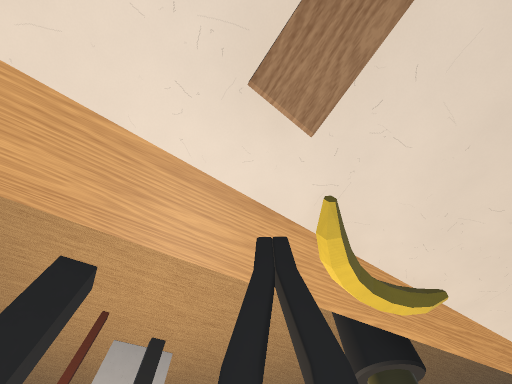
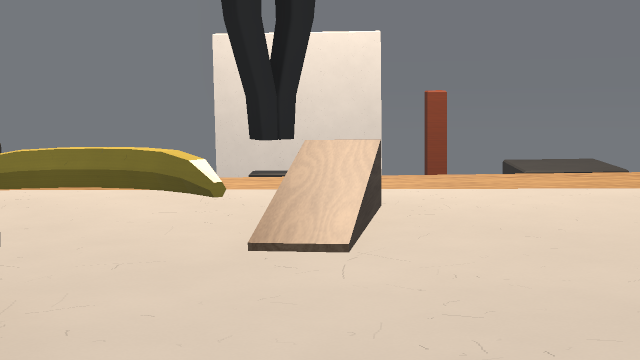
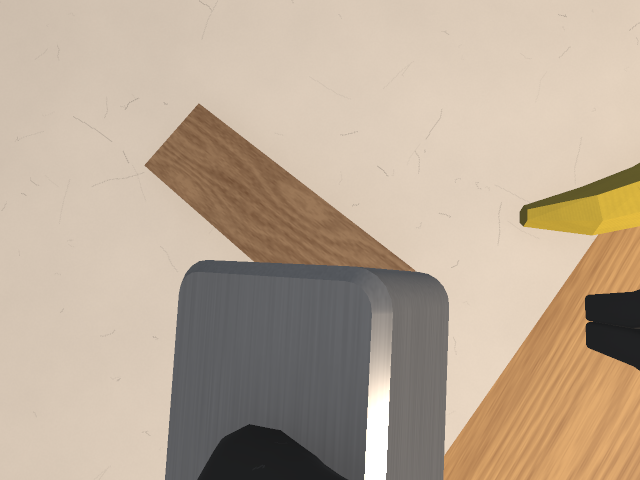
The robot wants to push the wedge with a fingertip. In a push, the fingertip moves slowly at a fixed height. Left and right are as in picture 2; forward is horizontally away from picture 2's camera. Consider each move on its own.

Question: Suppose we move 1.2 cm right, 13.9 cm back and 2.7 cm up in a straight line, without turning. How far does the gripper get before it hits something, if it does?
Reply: All the way

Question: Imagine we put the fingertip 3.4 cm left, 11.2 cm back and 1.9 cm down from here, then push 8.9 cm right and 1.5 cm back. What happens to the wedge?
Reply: It slides, and turns counterclockwise by about 40° (seen from above).

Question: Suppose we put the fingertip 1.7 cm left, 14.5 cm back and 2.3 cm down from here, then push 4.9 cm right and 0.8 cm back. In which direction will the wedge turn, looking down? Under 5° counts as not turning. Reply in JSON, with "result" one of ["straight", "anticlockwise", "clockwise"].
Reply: {"result": "anticlockwise"}

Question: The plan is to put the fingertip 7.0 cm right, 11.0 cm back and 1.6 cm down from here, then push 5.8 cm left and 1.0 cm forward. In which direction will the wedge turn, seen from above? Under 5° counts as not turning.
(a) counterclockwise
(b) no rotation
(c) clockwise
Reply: a

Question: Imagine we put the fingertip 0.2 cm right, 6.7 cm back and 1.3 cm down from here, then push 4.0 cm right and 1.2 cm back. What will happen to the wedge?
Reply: It slides, and turns clockwise by about 25° (seen from above).

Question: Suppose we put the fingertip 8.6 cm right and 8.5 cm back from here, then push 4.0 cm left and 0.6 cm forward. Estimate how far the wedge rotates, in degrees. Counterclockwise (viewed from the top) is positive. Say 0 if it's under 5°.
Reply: 18

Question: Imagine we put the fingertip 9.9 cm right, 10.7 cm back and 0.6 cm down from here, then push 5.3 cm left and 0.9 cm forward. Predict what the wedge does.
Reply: It slides, and turns counterclockwise by about 15° (seen from above).

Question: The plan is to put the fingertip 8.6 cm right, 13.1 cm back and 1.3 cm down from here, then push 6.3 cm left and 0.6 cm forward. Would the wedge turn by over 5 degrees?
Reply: Yes.

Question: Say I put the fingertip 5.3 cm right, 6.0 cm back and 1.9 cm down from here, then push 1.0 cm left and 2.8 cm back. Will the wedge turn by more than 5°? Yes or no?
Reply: No

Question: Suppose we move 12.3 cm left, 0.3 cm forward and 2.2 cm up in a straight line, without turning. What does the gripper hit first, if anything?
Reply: Nothing

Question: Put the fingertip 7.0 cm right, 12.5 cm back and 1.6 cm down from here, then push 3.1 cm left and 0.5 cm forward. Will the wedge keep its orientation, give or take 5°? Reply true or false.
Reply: true

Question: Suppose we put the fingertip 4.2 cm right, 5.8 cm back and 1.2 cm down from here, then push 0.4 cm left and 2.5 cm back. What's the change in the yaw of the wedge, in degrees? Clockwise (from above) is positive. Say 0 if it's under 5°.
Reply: 0

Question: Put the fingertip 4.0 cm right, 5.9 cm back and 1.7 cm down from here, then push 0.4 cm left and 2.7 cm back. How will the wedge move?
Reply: It slides along with almost no turn.

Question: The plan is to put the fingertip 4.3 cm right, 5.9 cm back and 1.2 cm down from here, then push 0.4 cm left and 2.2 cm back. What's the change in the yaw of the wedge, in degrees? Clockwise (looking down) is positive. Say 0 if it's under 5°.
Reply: 0
